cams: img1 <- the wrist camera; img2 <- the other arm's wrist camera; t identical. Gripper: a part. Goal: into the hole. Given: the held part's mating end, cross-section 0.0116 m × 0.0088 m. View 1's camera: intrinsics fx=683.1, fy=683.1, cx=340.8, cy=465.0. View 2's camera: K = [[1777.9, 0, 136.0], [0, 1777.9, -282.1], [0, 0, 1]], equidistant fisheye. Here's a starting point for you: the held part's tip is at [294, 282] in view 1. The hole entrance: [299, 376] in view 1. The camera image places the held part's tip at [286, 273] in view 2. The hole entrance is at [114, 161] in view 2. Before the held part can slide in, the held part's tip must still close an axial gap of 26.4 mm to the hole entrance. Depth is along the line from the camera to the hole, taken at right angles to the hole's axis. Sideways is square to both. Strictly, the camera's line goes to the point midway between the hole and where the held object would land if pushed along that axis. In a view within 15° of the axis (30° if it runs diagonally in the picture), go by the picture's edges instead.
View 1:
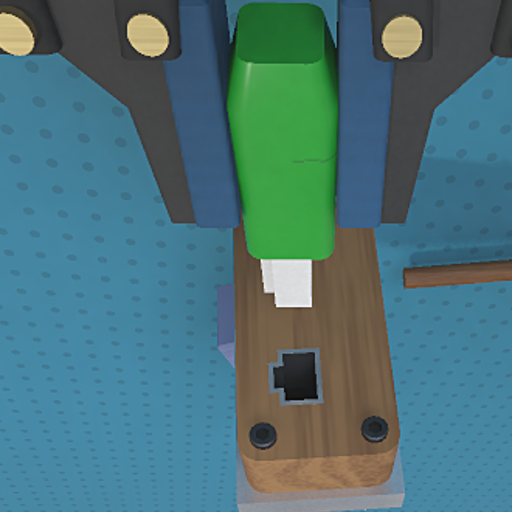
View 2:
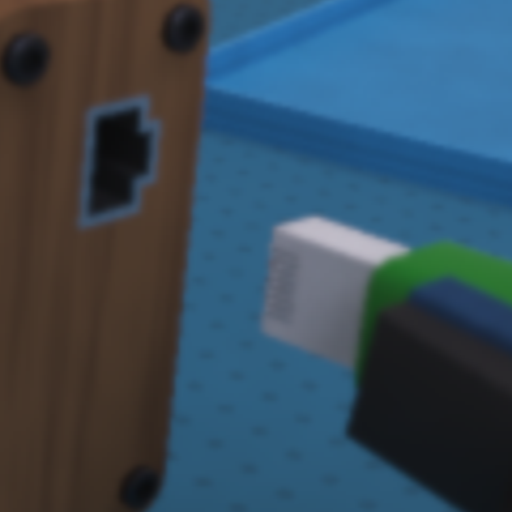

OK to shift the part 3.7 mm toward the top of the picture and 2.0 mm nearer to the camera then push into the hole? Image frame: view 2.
Not yet. Roll the part 3° anticlockwise, as seen from its tail end. Then make that move, and push it straight in.

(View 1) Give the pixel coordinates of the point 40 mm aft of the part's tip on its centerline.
[284, 96]

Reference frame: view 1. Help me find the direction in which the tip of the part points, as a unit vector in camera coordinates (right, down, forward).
[-0.03, 0.38, 0.92]

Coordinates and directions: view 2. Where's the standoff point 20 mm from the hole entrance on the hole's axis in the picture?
[245, 217]

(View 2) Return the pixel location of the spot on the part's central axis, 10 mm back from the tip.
[361, 301]

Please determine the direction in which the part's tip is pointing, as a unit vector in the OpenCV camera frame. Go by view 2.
[-0.70, -0.09, 0.71]

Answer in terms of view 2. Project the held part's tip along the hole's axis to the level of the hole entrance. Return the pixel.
[111, 195]

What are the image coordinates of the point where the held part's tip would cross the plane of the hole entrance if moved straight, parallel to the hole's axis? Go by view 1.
[298, 360]
